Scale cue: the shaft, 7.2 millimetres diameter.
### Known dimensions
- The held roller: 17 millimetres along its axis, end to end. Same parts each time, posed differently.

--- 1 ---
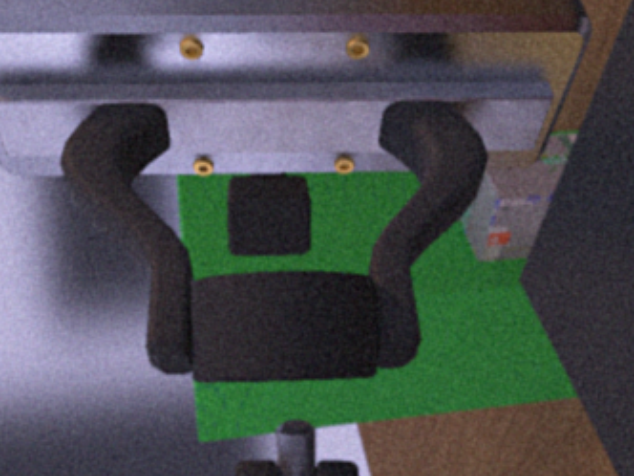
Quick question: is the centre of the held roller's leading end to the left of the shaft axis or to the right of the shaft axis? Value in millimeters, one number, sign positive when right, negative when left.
-1.8

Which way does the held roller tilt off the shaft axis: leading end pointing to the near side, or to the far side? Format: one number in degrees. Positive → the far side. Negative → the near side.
-12.3
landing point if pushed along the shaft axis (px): [285, 425]

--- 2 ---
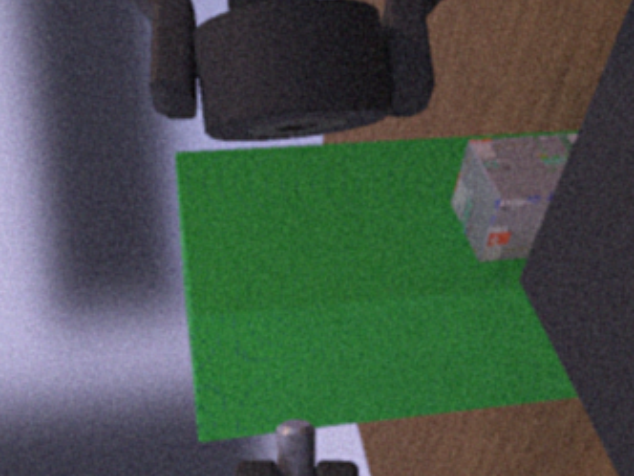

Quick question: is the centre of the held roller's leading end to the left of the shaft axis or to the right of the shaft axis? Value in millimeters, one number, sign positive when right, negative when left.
1.4

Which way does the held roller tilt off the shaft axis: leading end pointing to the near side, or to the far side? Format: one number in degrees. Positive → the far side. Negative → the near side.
-1.9
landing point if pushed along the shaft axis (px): [303, 420]

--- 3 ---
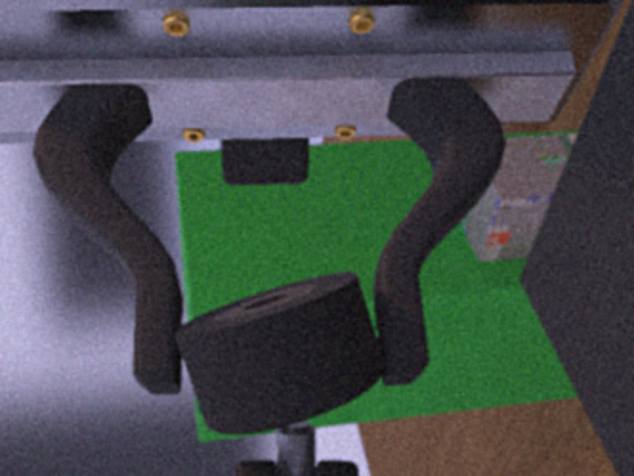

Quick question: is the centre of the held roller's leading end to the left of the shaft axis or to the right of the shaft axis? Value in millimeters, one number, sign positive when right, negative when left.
0.2

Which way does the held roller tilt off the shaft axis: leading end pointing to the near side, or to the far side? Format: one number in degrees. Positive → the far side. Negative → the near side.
0.8
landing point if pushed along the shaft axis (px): [297, 430]

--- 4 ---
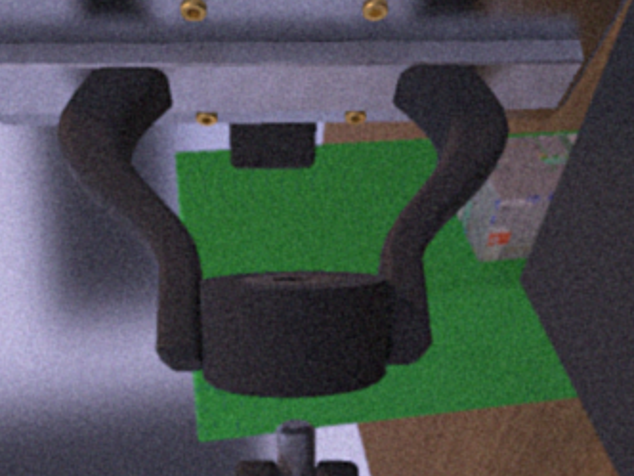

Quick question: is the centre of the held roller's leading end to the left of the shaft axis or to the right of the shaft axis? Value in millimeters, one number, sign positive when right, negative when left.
0.0

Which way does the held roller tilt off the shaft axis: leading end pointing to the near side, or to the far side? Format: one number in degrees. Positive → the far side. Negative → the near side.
0.0
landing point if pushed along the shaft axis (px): [295, 423]

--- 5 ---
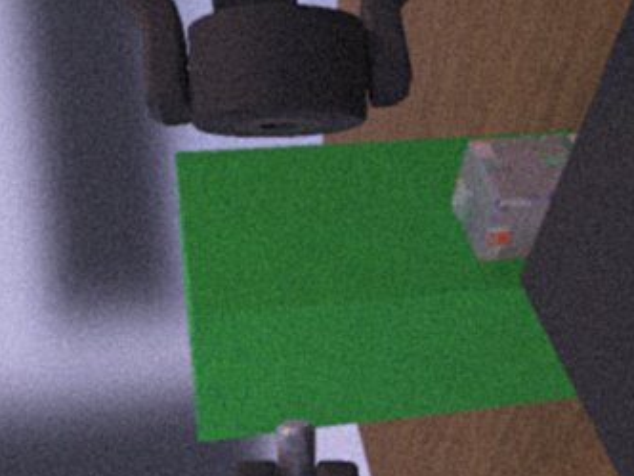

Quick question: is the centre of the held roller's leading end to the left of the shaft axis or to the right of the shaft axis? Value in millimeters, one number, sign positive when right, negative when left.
-1.9

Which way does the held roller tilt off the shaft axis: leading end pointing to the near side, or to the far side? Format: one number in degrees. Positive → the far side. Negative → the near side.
-2.8
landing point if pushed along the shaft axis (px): [285, 409]

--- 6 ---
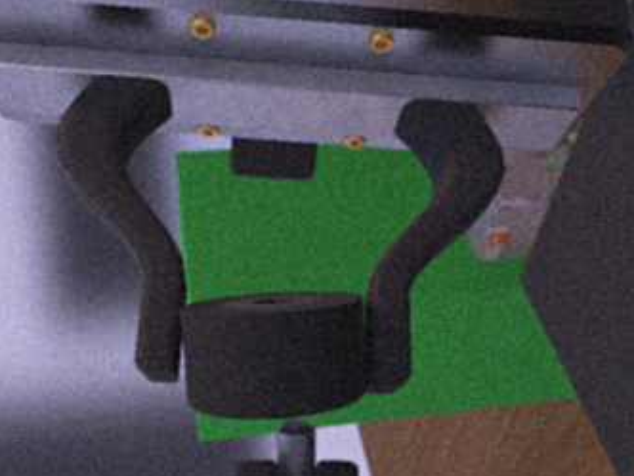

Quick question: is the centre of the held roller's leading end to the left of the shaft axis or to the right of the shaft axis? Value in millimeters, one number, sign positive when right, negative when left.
-3.1

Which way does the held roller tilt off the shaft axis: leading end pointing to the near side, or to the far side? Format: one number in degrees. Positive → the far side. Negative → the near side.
-1.0
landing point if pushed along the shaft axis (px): [278, 421]

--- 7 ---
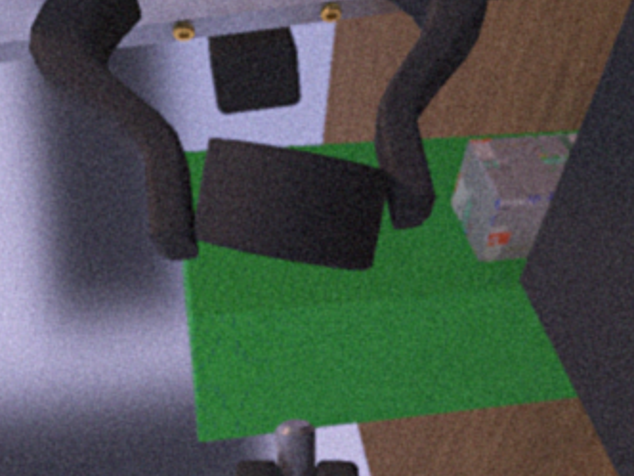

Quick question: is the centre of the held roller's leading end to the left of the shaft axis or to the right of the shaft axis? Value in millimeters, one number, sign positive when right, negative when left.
-1.9

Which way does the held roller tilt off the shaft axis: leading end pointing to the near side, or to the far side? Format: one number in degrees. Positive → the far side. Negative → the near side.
-0.1
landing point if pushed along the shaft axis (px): [285, 420]

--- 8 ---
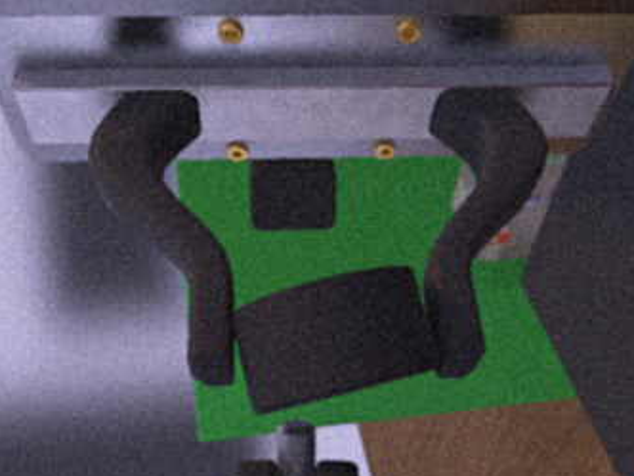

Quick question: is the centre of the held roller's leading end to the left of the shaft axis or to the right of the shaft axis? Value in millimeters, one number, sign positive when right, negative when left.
9.2

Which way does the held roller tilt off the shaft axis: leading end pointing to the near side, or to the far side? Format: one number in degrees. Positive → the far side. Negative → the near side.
-15.4
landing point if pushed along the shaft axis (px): [348, 434]
